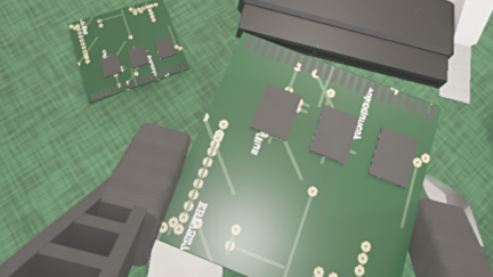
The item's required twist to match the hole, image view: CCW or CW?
CW

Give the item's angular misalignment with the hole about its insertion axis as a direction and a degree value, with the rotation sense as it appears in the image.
anticlockwise 4.4 deg

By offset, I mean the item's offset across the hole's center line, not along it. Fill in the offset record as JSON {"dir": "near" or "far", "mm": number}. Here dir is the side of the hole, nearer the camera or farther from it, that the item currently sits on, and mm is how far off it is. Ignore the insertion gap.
{"dir": "near", "mm": 3.0}

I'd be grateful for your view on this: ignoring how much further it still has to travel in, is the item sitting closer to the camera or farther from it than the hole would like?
closer

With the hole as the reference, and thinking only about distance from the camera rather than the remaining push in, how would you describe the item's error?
Closer to the camera than the target

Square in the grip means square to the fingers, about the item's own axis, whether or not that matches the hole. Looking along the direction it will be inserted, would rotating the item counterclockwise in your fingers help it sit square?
No

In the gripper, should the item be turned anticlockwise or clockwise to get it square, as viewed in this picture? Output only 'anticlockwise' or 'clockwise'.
clockwise

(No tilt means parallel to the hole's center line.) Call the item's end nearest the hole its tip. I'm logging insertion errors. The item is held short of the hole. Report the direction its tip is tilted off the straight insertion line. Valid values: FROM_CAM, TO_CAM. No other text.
TO_CAM

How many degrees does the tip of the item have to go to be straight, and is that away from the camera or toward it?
5.3°, away from the camera

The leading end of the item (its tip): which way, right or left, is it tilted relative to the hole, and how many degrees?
Right, 10.2°

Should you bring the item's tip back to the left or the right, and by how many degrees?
The left, 10.2°
